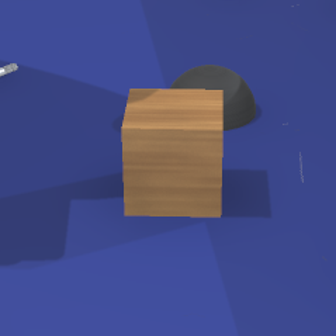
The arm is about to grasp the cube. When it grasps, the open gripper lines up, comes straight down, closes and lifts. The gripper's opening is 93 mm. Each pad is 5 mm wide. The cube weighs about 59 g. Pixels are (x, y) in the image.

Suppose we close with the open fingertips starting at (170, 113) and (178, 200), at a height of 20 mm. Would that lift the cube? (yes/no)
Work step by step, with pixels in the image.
Way in: clear.
The fingers overlap it by 26 mm from their tips.
Width at the pads: 46 mm
Once gripped, the pads press on it head-on.
Weight: about 59 g
Center of mass: (174, 151), 0 mm horizontally from the middle of where it's gripped
The pads can hold that.
Answer: yes
